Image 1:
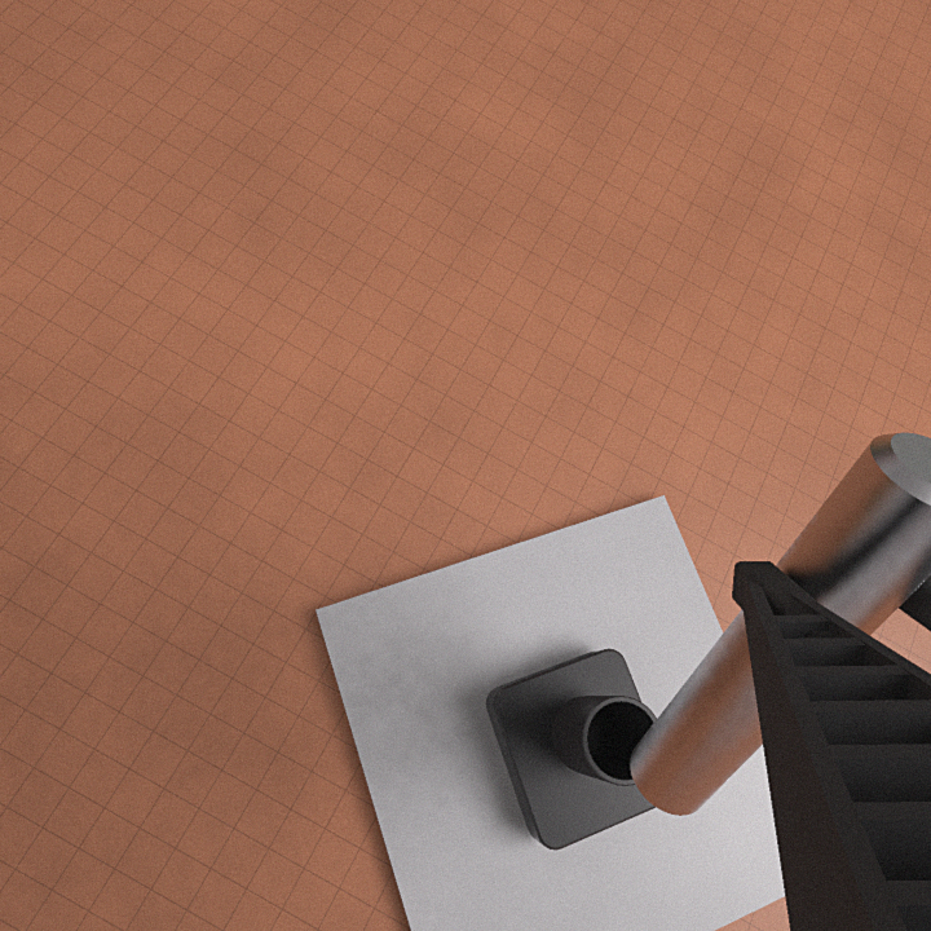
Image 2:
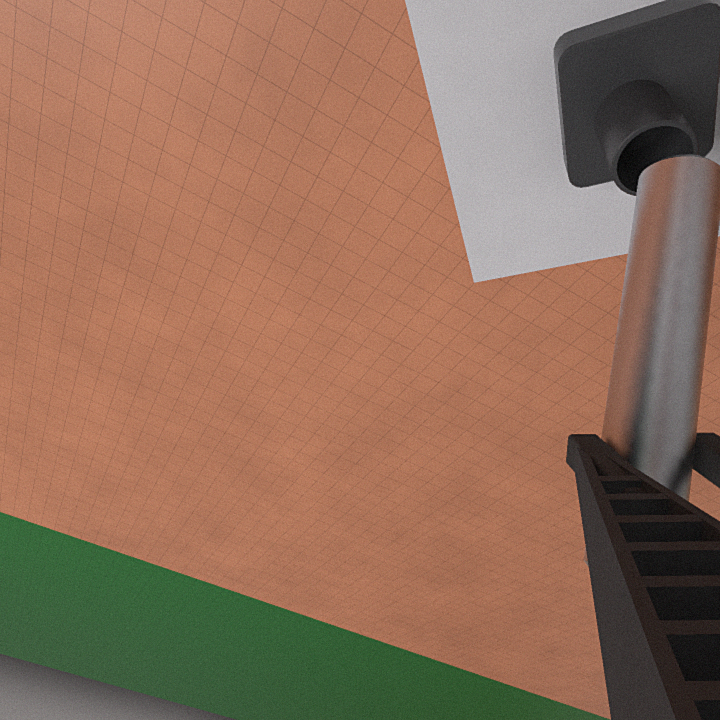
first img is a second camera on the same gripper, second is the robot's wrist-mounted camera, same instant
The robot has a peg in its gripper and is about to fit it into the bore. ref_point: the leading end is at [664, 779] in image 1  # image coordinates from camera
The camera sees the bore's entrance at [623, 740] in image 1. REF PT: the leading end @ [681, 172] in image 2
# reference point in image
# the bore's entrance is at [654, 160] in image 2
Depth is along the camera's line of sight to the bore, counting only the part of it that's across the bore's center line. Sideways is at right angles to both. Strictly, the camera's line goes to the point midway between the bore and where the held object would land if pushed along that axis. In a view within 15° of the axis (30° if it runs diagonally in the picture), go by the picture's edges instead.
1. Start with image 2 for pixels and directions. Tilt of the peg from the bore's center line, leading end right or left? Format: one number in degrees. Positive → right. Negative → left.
26

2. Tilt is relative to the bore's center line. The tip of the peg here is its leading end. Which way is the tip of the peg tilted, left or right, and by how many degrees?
Right, 26 degrees

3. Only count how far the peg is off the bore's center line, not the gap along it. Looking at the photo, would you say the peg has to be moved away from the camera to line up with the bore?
Yes

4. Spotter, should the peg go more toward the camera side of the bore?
No

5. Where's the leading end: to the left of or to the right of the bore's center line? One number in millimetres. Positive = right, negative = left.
4.1

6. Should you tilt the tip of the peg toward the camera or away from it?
away

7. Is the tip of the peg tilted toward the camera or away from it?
toward
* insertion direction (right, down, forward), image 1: [-0.14, 0.29, 0.95]
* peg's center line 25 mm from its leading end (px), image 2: [669, 262]
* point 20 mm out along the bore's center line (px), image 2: [671, 195]
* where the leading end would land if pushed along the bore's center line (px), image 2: [659, 134]
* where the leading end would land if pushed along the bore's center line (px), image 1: [630, 770]

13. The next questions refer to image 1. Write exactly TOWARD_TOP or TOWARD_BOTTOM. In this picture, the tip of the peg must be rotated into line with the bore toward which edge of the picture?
TOWARD_TOP
